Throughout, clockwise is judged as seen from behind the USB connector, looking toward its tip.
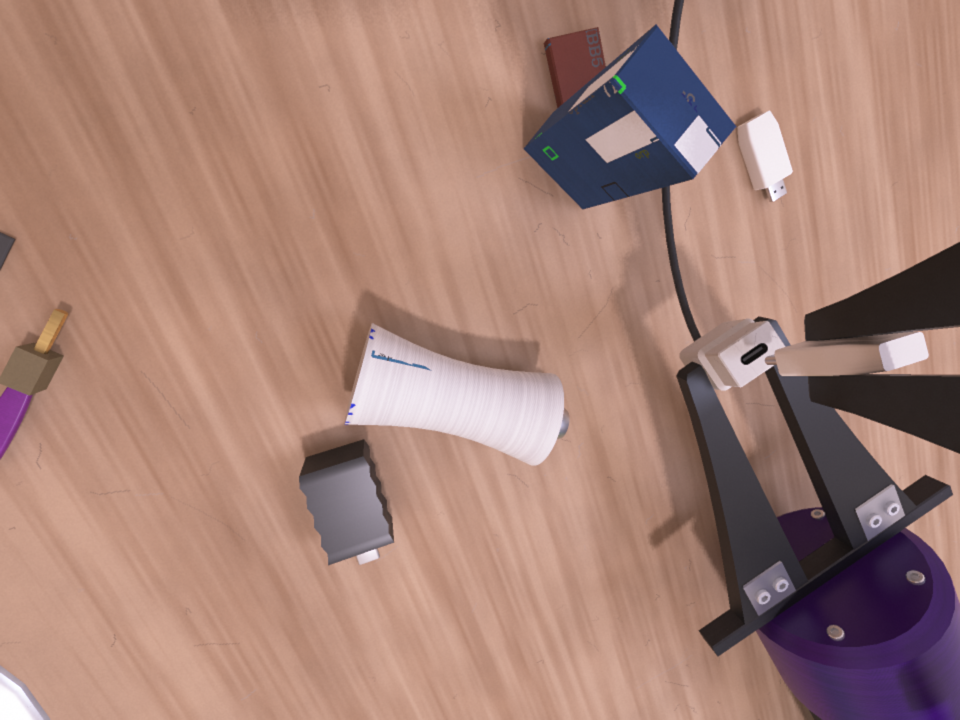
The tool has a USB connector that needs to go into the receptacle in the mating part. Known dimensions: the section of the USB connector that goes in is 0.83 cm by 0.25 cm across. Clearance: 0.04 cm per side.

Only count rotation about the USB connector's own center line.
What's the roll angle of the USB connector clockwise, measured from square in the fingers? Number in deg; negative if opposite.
-12

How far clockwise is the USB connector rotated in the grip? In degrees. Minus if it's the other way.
-12
